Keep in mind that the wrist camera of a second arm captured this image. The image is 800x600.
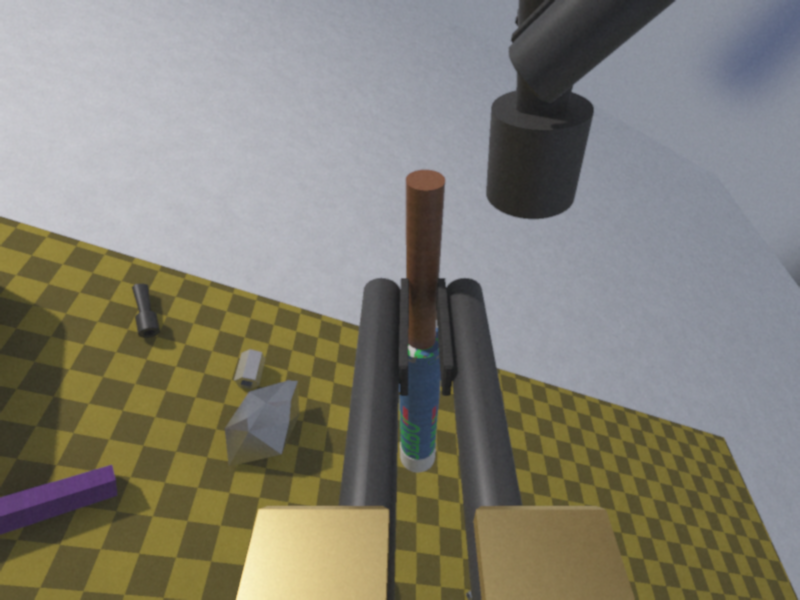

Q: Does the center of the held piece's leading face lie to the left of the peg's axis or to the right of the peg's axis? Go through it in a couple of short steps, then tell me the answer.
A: Leading end at (529,194), peg at (425,179)
Gap along the axis ≈ 0.7 mm
Pushed straight on, it lands at (528,197)
Its miss has a component of 104.7 px right
Scale that way ≈ 4.77 px/mm
Offset = 104.7 / 4.77 = 21.9 mm
Final answer: right

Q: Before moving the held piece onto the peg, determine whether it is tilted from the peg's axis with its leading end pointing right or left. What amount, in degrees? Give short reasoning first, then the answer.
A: Leading end at (529,194)
10 mm back along its center line: (535,149)
If it were straight, that would be at (539,148)
The difference has a component of 3.4 px left
At about 5.41 px/mm, that's 3.4 / 5.41 = 0.6 mm
Its tail end leans asin(0.6 / 10) = 3° that way, so its leading end points right
Final answer: right, 3 deg

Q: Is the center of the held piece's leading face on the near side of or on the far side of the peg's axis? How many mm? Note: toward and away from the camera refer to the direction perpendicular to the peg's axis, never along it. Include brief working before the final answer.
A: Leading end at (529,194), peg at (425,179)
Gap along the axis ≈ 0.7 mm
Pushed straight on, it lands at (528,197)
Its miss has a component of 9.0 px to the near side
Scale that way ≈ 2.51 px/mm
Offset = 9.0 / 2.51 = 3.6 mm
Final answer: near side, 3.6 mm

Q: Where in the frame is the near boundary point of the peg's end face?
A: (422,190)

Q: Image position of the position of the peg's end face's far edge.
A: (428,169)

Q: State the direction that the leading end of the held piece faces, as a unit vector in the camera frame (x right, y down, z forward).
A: [0.07, 0.71, 0.71]
